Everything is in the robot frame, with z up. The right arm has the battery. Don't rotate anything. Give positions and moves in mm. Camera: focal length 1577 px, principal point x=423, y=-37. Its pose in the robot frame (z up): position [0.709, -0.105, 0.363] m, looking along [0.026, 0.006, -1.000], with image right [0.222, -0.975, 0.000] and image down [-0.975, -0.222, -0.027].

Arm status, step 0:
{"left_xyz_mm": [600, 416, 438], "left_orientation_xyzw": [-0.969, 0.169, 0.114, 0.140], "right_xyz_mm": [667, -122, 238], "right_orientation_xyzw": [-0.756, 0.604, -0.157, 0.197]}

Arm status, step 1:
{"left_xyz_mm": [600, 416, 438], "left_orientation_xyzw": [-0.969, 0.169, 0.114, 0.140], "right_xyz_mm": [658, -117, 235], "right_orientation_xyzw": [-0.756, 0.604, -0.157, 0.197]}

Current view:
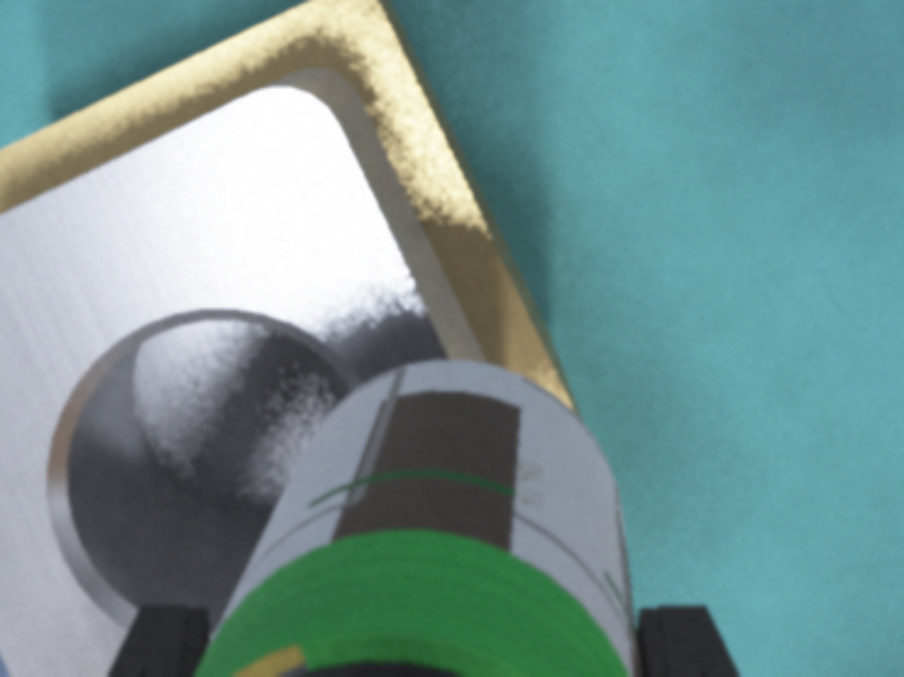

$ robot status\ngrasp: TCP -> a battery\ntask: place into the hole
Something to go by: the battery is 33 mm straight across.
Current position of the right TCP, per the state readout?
[658, -117, 235]
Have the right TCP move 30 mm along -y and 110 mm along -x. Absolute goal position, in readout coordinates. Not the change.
[548, -147, 235]
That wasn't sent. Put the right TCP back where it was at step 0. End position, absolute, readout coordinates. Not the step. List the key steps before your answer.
Now at [658, -117, 235]
Move by [9, -5, 3]
x: 658 + 9 = 667
y: -117 - 5 = -122
z: 235 + 3 = 238
Final answer: [667, -122, 238]
